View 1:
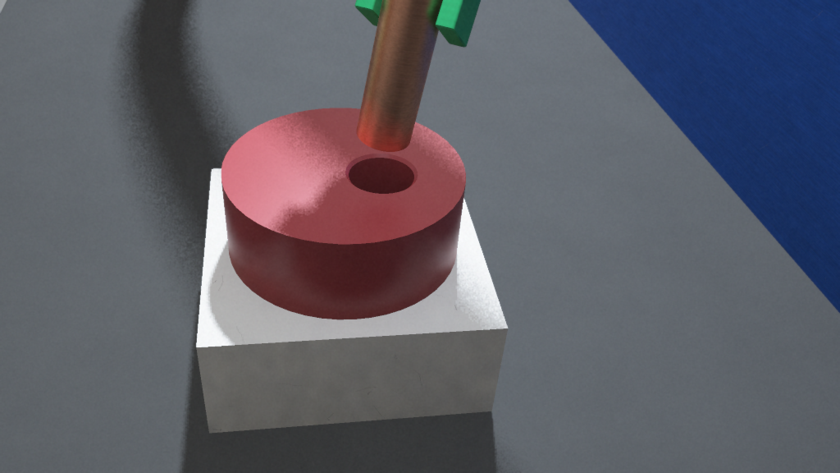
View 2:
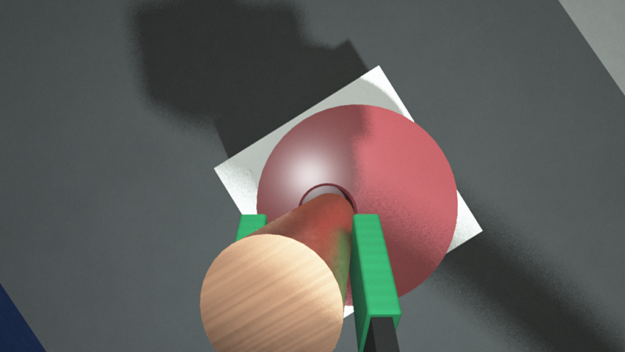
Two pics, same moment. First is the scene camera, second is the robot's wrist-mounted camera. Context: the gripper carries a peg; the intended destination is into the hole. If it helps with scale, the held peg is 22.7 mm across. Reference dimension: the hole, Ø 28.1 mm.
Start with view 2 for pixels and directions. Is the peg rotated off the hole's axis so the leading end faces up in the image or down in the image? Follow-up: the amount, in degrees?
up, 1 degree
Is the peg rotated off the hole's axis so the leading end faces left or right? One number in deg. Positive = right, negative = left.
+9
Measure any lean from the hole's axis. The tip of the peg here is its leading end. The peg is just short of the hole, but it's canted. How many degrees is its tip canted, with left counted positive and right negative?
-9°
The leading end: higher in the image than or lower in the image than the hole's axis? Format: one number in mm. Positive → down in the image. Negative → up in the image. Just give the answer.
0.0
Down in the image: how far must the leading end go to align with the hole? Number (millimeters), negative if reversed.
0.0
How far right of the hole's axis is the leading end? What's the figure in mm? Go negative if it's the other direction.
0.0
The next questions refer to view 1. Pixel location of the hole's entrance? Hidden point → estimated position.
(381, 172)
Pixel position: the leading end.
(383, 135)
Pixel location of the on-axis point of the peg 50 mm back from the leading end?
(408, 24)
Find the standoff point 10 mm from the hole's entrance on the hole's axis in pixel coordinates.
(382, 152)
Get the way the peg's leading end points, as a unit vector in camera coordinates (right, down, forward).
[-0.21, 0.73, 0.65]
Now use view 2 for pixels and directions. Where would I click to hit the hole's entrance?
(327, 213)
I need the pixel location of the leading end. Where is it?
(329, 217)
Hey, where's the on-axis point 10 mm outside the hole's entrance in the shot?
(328, 215)
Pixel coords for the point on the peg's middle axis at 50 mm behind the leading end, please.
(314, 241)
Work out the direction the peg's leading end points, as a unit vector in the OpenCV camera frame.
[0.16, 0.00, 0.99]
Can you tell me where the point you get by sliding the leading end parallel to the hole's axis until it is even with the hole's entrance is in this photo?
(327, 213)
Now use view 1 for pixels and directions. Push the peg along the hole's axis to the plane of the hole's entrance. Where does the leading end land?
(381, 172)
